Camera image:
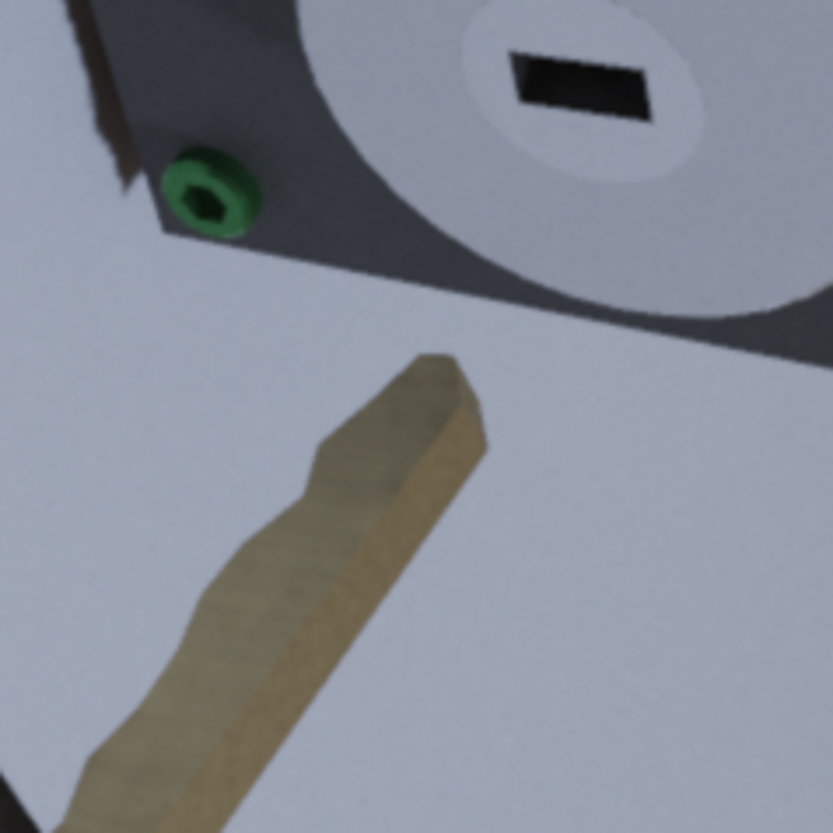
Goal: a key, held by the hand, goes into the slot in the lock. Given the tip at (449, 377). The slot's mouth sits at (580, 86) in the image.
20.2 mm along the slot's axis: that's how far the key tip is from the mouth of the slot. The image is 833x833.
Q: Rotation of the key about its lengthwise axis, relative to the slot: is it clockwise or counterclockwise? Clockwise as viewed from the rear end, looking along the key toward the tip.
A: counterclockwise

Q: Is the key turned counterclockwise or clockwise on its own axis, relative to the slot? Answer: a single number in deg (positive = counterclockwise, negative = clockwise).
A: 17

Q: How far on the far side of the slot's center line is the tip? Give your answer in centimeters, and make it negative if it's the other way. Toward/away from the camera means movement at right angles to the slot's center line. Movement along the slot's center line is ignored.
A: -0.11

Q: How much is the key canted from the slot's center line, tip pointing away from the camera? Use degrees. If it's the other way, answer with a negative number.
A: -2

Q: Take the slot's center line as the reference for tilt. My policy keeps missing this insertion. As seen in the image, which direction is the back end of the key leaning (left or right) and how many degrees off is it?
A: Left, 3 degrees

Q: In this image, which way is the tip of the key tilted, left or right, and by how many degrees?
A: Right, 3 degrees
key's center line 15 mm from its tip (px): (275, 617)
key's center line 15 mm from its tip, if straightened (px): (297, 625)
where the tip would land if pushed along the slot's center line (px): (624, 93)
